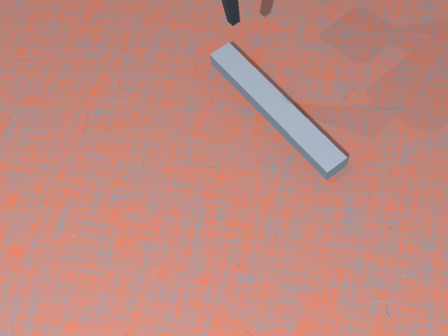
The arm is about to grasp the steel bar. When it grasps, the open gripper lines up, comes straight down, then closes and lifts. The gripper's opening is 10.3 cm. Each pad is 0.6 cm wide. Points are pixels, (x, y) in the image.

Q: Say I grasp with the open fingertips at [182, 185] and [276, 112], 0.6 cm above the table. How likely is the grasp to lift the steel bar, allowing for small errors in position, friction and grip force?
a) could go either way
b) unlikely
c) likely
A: b
